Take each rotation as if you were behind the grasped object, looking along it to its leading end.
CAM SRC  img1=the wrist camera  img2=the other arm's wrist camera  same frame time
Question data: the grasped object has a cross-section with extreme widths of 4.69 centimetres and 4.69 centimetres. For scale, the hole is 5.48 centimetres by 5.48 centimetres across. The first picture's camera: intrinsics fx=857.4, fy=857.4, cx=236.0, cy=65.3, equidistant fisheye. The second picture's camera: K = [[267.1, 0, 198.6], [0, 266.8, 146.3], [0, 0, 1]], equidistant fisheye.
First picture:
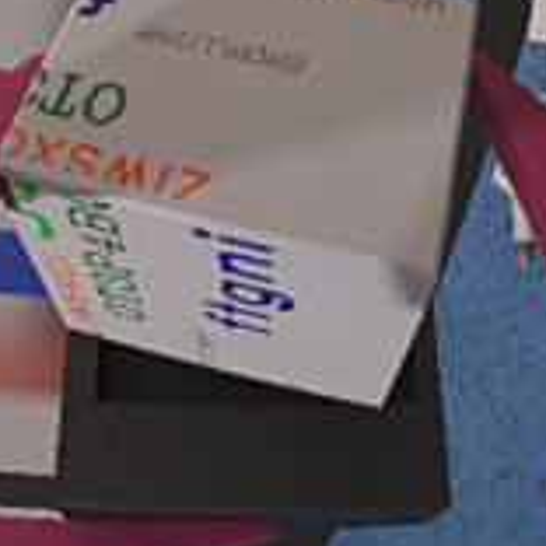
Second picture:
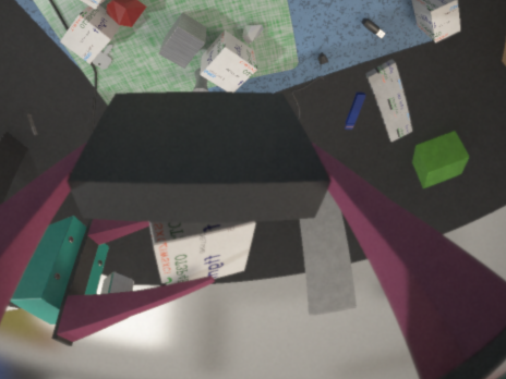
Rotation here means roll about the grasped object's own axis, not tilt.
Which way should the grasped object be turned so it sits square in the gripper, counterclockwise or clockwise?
counterclockwise
